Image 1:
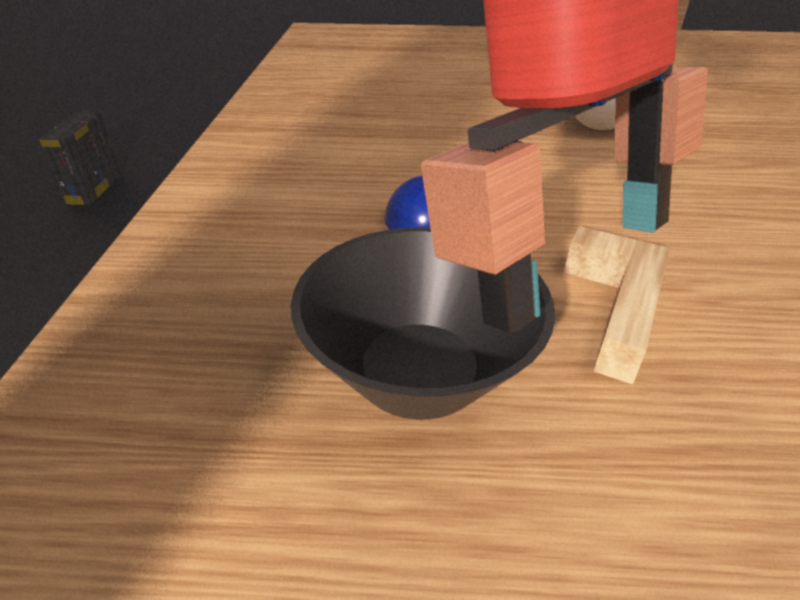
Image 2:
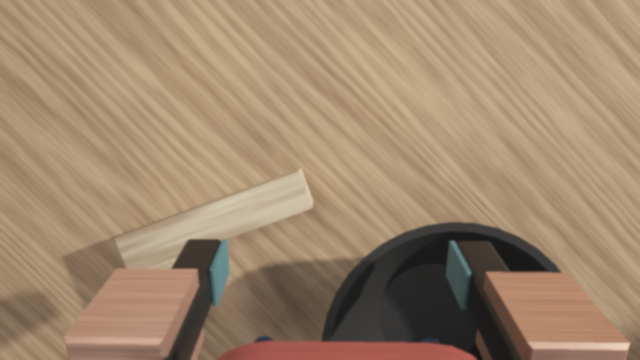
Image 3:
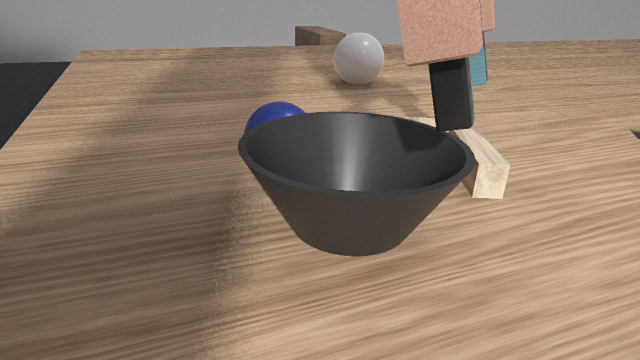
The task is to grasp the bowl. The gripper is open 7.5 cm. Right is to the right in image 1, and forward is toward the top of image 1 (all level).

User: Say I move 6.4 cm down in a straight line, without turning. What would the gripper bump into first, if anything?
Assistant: The bowl
